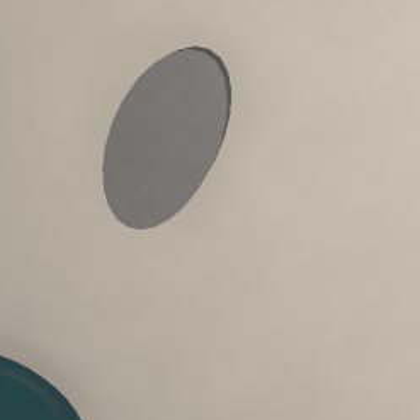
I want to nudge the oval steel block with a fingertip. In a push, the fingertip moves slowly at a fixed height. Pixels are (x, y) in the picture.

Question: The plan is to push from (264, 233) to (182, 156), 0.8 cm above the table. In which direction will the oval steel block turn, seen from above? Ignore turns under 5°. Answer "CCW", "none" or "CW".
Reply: none
